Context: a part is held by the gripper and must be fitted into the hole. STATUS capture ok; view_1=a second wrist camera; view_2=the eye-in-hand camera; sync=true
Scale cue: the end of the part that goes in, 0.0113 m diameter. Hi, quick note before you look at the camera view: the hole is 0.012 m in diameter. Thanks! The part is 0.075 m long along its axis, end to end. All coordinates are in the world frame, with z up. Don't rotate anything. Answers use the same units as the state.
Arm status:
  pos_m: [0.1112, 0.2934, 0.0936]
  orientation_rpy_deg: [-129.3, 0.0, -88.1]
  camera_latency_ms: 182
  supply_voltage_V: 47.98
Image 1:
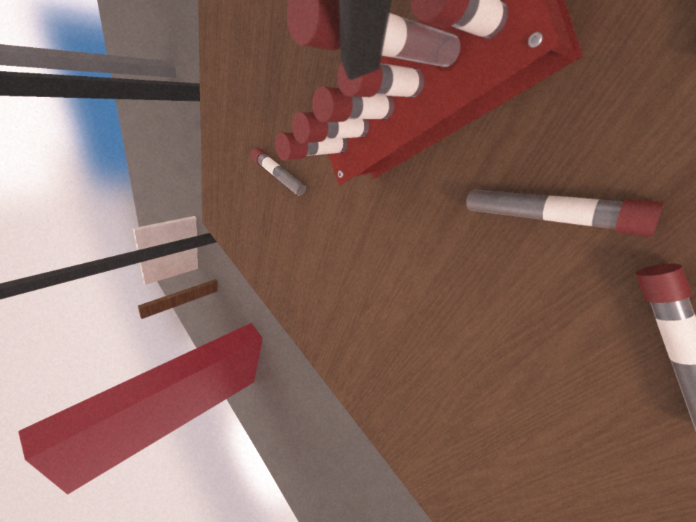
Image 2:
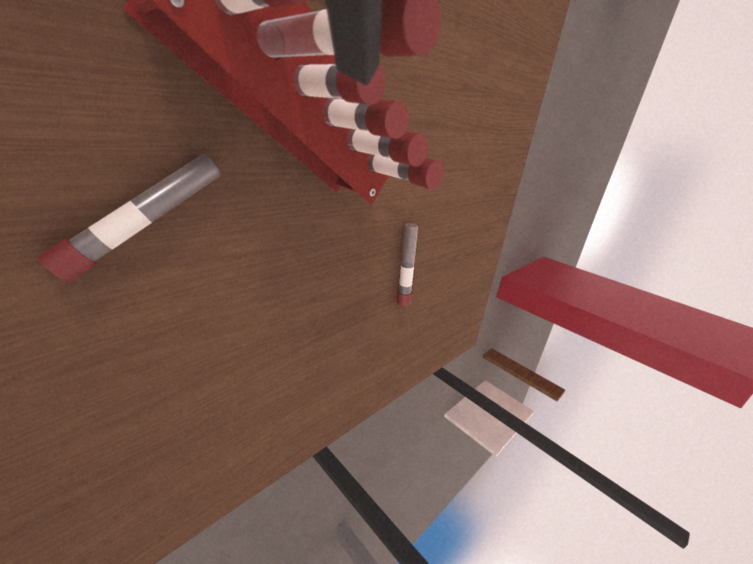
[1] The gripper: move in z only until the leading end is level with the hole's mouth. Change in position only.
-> [0.0000, 0.0000, -0.0014]
